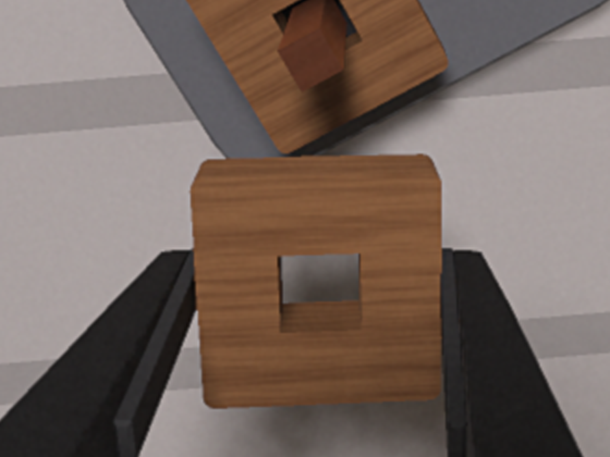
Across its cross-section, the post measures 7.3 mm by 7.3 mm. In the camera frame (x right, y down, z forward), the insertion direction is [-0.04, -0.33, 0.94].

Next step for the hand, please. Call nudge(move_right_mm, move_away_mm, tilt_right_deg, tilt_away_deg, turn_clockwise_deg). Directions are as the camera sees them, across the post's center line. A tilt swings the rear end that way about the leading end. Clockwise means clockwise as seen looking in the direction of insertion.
nudge(-5.8, -29.5, -2, 4, -28)
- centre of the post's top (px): (310, 60)
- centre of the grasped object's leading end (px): (320, 266)
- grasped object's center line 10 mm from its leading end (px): (320, 290)
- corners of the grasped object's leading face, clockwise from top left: (198, 158), (433, 153), (433, 365), (211, 374)
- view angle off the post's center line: 13.4 degrees
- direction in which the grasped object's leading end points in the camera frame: [-0.08, -0.26, 0.96]
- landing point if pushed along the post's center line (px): (322, 244)
